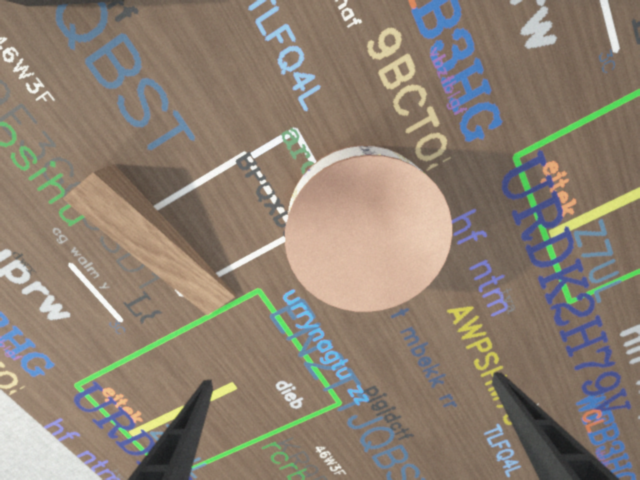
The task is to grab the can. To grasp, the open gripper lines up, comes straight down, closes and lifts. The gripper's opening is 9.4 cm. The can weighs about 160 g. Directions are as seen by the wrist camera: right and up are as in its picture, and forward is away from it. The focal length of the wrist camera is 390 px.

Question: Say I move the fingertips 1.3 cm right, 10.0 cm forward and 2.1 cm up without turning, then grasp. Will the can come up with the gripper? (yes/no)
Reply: no

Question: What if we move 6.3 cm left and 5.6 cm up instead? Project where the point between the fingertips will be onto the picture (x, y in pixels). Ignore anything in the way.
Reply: [166, 215]

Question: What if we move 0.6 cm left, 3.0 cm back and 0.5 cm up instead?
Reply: [338, 403]
